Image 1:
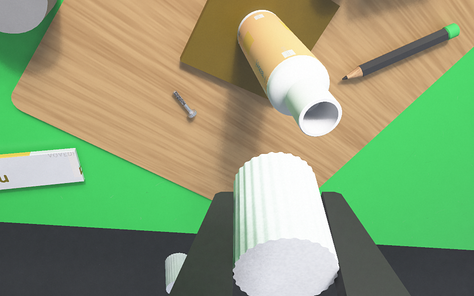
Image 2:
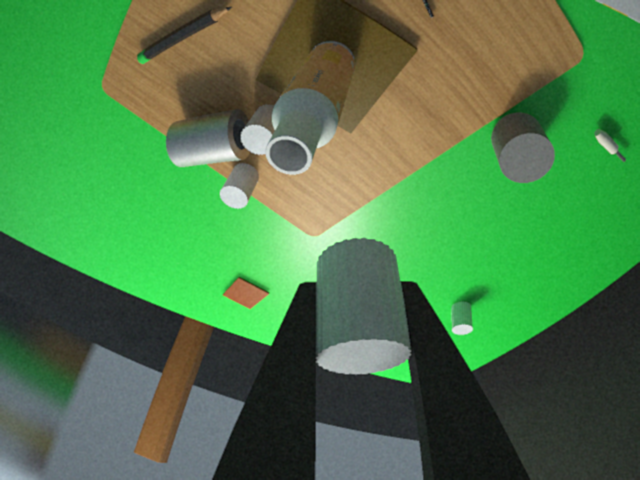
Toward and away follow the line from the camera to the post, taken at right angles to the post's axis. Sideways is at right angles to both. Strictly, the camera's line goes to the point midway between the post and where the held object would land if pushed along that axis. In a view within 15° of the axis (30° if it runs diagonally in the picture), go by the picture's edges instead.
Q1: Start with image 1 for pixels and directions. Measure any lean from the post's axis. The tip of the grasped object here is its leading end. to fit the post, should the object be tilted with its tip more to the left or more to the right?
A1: left
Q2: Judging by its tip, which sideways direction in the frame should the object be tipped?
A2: Left
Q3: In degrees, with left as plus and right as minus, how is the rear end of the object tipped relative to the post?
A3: +9°
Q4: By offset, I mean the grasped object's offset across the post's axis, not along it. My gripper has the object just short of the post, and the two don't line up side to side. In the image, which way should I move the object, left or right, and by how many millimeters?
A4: Right, 25.5 mm
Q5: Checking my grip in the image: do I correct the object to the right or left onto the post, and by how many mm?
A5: Right, 25.5 mm
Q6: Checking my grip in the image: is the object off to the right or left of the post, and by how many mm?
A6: Left, 25.5 mm
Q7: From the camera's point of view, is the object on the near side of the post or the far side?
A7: The near side.
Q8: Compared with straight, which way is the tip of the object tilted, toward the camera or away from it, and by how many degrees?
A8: Away from the camera, 5°
